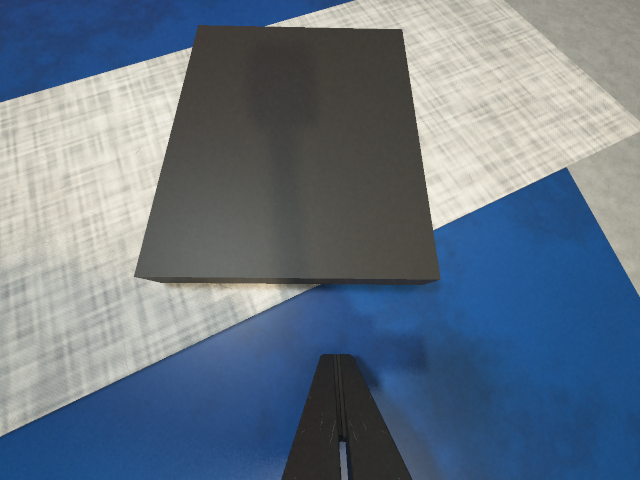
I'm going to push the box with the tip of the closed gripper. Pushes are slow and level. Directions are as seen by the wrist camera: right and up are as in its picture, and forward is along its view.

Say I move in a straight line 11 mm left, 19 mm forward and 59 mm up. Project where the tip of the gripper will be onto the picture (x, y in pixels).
(314, 238)

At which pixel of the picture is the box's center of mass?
(297, 139)

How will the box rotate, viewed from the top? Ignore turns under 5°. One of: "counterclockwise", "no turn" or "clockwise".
no turn

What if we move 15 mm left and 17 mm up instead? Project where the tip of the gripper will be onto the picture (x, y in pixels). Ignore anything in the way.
(306, 321)

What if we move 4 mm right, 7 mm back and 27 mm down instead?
(344, 422)
